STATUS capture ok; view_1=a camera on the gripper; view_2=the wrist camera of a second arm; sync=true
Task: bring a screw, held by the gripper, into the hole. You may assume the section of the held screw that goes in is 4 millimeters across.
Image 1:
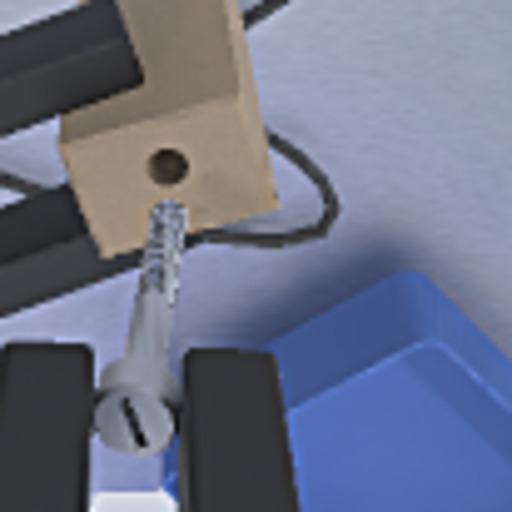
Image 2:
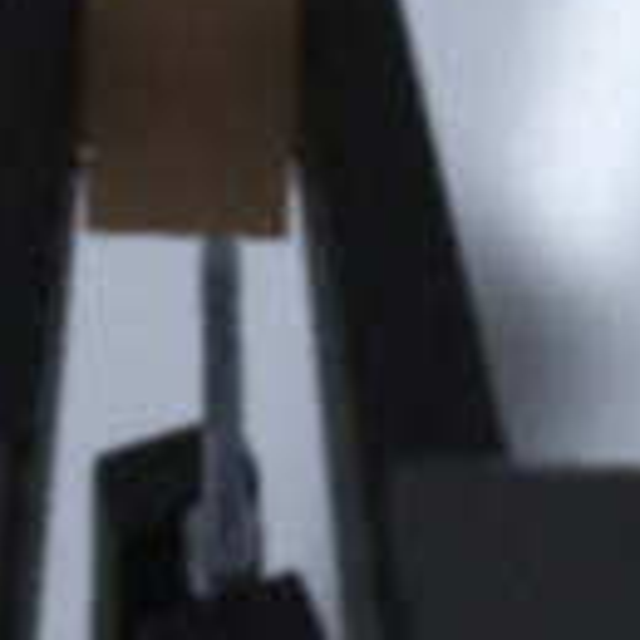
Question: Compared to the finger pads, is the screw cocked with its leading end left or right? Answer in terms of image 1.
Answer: right
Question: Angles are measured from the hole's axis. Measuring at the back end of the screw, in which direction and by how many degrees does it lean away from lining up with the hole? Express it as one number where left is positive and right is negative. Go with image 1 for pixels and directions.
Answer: +7°
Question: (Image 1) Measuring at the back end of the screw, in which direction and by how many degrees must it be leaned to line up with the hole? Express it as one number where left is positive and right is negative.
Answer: -7°
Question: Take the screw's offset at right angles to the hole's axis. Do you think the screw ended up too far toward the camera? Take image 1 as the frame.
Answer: Yes
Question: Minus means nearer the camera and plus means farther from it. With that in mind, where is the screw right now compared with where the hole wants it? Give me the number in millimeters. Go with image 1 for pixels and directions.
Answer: -1.6 mm
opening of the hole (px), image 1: (166, 167)
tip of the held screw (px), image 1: (169, 213)
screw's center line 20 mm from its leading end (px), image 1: (149, 331)
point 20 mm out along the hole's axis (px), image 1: (170, 266)
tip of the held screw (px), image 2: (220, 250)
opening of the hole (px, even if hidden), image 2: (206, 137)
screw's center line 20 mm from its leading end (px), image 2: (223, 450)
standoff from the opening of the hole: 12.6 mm
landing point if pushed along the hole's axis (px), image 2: (223, 132)
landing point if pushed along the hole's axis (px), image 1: (167, 156)
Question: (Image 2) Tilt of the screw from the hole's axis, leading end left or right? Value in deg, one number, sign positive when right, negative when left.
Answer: -2
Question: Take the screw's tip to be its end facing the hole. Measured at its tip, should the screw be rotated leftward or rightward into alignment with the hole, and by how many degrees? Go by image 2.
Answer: Rightward, 2°
